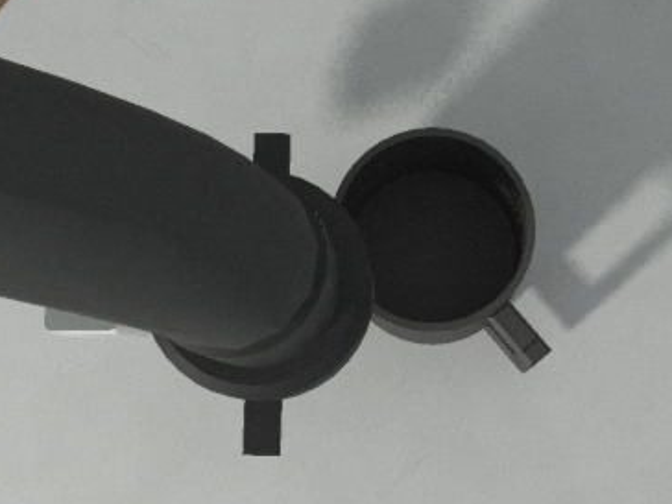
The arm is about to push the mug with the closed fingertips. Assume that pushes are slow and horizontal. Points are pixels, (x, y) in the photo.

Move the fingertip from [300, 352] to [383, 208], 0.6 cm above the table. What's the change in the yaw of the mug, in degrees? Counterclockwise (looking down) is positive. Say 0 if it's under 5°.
-55
